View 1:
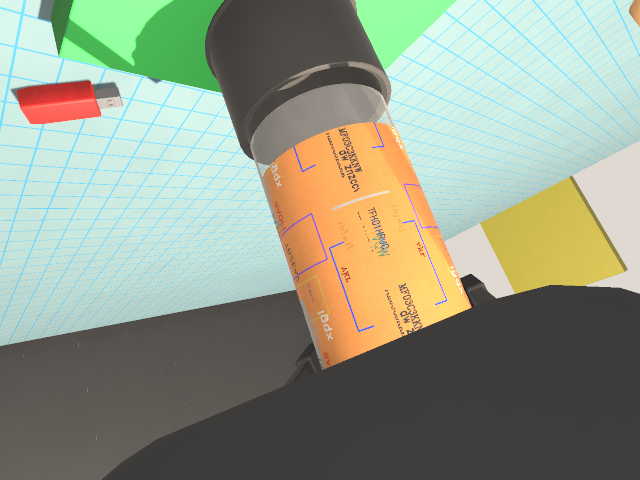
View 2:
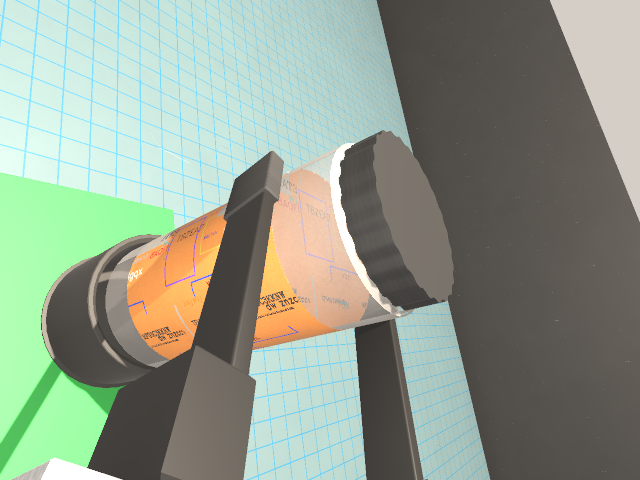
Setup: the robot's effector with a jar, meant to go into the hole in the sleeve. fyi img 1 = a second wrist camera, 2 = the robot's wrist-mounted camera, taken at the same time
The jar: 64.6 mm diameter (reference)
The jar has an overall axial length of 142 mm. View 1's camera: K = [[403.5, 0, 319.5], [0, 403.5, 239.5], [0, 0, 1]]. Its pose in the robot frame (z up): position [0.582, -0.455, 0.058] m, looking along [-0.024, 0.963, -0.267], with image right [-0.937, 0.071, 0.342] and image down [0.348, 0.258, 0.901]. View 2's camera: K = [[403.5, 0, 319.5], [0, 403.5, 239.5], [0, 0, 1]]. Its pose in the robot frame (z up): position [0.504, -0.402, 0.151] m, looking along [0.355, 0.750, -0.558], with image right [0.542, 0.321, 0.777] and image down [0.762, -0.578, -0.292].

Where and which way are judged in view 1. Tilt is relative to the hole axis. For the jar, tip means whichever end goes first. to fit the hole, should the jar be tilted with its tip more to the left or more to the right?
left
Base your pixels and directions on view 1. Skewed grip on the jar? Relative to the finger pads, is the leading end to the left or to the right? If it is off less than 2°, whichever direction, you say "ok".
right
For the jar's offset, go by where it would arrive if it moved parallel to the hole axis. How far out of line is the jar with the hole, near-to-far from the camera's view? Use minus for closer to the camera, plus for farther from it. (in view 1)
-2.9 mm
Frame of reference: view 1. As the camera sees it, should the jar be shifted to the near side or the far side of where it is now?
the far side
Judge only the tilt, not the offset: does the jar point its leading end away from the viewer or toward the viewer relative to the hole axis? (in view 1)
toward
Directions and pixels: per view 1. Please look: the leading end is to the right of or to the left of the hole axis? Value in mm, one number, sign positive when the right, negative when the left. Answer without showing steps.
-0.7
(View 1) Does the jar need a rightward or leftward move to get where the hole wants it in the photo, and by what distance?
Rightward, 0.7 mm
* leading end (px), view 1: [317, 127]
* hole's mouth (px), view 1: [317, 122]
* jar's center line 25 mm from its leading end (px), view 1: [335, 175]
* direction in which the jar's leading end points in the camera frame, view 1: [-0.32, -0.92, 0.22]
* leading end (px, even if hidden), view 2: [165, 304]
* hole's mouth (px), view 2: [162, 301]
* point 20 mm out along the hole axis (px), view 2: [184, 292]
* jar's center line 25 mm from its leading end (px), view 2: [196, 293]
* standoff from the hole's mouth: 4.0 mm
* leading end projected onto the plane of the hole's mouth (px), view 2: [160, 306]
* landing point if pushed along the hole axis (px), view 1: [314, 120]
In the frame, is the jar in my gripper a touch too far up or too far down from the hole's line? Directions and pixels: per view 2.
down
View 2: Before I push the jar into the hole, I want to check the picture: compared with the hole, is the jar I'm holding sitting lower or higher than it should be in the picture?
lower
